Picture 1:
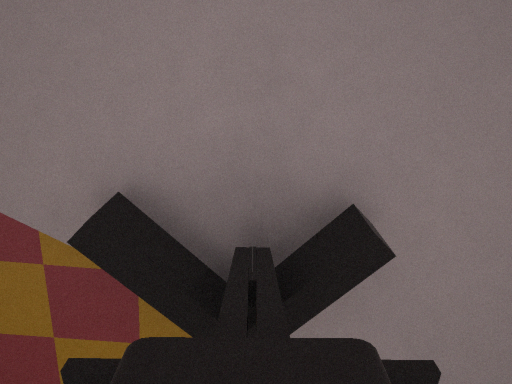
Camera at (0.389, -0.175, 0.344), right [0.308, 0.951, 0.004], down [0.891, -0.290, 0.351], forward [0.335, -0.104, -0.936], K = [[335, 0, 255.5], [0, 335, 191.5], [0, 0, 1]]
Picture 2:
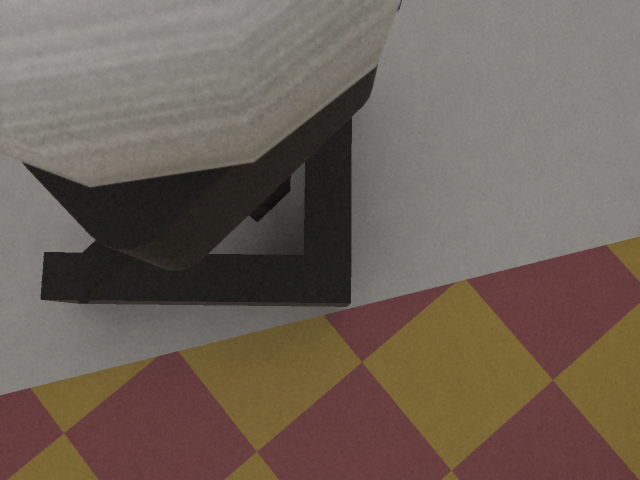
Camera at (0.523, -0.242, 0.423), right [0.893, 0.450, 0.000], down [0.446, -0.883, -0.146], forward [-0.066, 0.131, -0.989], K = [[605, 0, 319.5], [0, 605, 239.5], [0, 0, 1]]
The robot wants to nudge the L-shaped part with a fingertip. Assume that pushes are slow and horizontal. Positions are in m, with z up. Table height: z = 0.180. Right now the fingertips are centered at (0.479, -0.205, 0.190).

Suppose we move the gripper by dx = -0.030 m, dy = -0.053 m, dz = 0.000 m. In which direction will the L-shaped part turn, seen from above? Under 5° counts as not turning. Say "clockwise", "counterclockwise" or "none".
counterclockwise

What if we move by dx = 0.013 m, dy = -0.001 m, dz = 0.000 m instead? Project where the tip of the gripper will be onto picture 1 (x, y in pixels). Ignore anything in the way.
(258, 278)
